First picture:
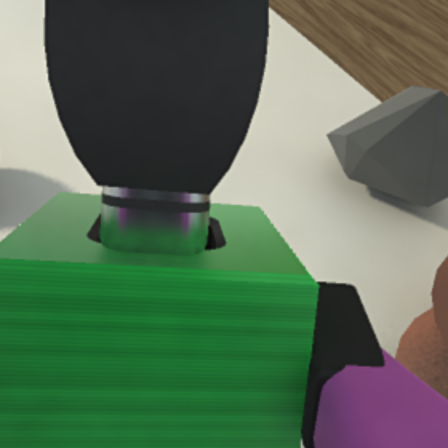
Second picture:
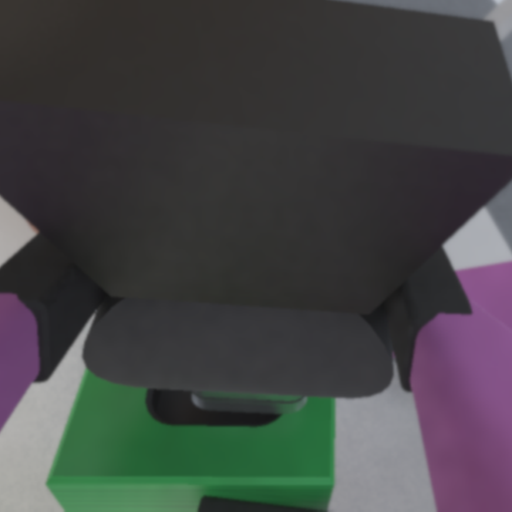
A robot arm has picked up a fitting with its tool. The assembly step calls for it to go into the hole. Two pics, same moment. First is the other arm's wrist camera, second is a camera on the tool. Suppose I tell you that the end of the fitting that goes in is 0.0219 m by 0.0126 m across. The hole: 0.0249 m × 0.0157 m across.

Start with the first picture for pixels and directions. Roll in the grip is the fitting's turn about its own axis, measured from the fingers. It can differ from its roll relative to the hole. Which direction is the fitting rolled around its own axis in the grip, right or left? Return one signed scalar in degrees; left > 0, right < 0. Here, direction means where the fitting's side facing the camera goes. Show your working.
Across its tip, its midline runs from (110, 231) to (203, 238)
Square in the fingers, that would run from (110, 231) to (202, 237)
So it's rolled about 2° left
Final answer: 2

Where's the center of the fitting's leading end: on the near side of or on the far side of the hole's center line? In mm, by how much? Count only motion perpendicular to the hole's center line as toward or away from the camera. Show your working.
The first picture: tip at (157, 234), hole at (159, 227)
The second picture: tip at (252, 381), hole at (221, 380)
Let g be the gap along the axis, d the offset away from the first picture's camera, and s the offset to the right in the first picture
s ≈ -0.2 mm
In the first picture it looks -1.0 mm out along the axis: 0.98 g + 0.2 d = -1.0
In the second picture it looks 5.7 mm across the axis (right is positive): -0.98 d + 0.21 s = 5.7
Solving: g = 0.2 mm, d = -5.9 mm
Final answer: 5.9 mm to the near side

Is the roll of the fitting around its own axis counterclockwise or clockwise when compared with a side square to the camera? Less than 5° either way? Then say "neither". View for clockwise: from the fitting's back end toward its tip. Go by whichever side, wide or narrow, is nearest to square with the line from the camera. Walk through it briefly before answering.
Across its tip, its midline runs from (110, 231) to (203, 238)
Square to the camera, that would run from (109, 232) to (202, 237)
So it's rolled about 2° clockwise
Final answer: neither

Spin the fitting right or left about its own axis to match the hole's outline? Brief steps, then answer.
Across its tip, its midline runs from (110, 231) to (203, 238)
Matched to the hole, that would run from (110, 231) to (202, 237)
So it's rolled about 2° left
Final answer: right

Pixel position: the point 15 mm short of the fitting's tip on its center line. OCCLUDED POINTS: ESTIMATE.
(164, 120)

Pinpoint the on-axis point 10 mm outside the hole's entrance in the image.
(164, 156)

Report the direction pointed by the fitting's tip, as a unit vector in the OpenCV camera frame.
[-0.11, 0.98, 0.18]

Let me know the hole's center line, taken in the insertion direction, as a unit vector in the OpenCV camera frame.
[-0.11, 0.98, 0.18]

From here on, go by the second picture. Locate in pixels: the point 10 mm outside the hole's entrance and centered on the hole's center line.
(219, 355)

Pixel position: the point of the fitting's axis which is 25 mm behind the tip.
(252, 311)

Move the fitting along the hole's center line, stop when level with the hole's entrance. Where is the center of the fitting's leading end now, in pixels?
(252, 382)

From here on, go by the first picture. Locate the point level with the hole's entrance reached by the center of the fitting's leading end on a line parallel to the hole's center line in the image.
(157, 236)
